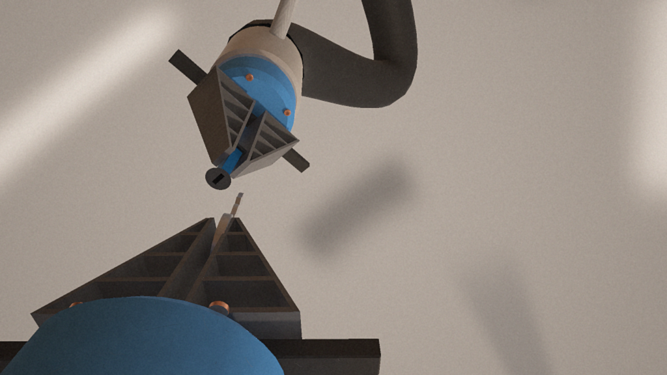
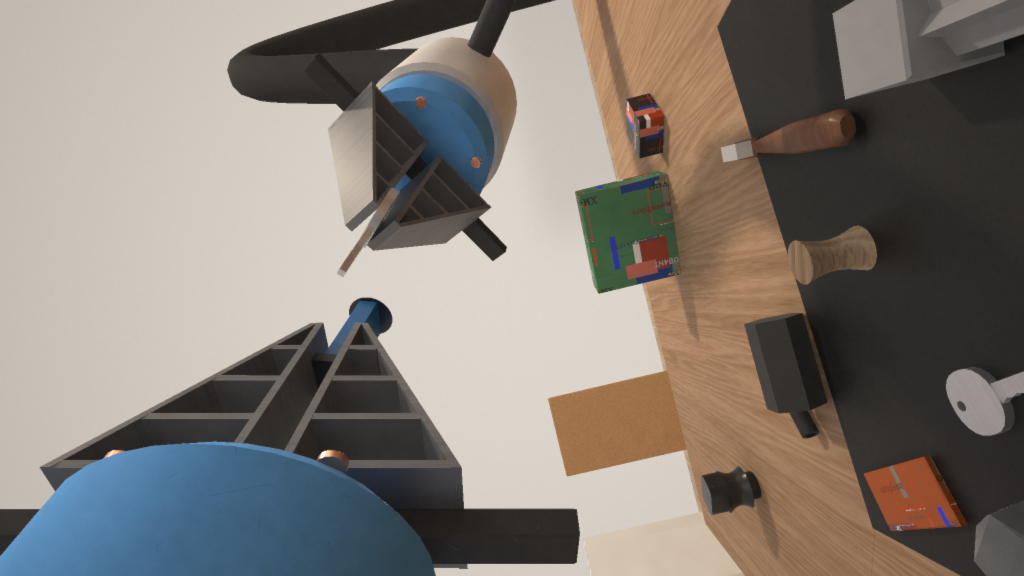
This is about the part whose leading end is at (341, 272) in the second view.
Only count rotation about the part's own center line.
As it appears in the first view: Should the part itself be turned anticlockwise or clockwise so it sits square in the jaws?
Anticlockwise
